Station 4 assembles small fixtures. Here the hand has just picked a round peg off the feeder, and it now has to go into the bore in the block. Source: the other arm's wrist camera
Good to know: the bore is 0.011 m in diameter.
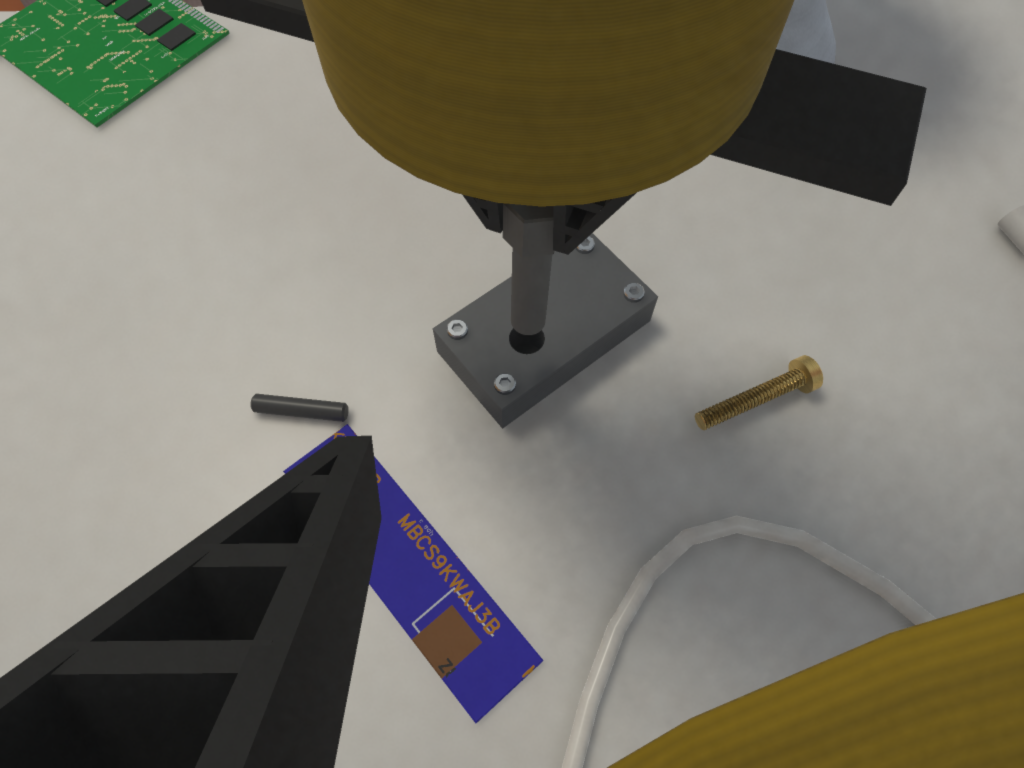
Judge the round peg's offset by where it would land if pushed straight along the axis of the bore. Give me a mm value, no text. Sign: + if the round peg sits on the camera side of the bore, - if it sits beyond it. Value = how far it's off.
6.8
